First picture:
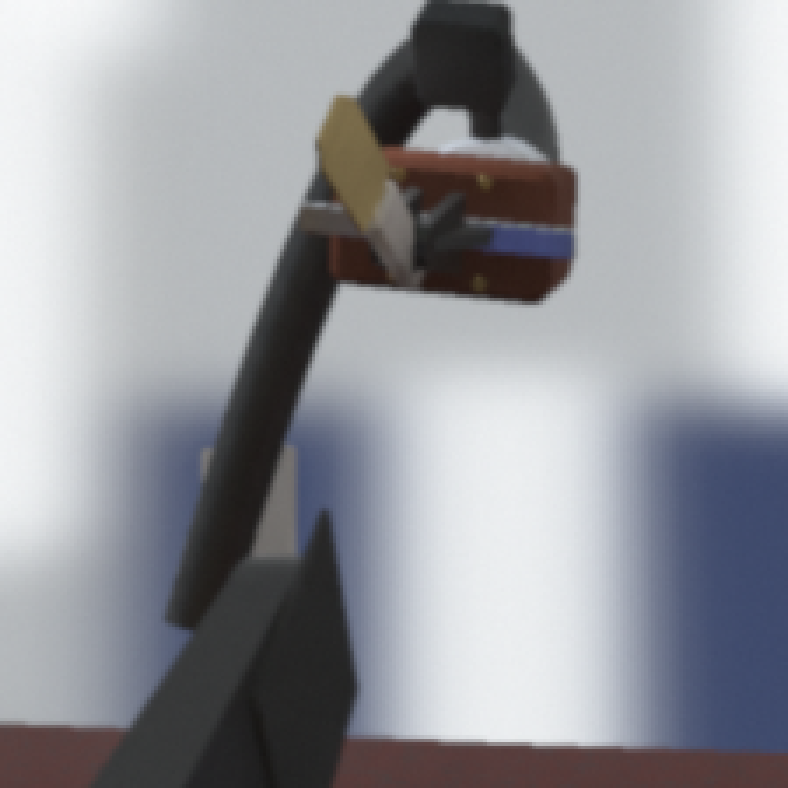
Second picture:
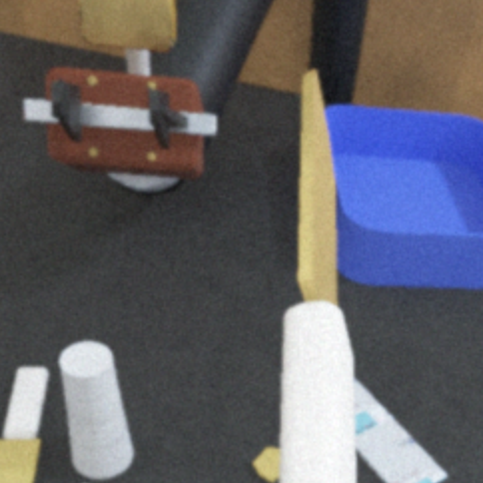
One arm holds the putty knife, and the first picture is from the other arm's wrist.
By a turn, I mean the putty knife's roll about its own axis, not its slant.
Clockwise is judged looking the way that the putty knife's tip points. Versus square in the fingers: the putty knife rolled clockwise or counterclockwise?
counterclockwise
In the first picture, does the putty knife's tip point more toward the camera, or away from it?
toward
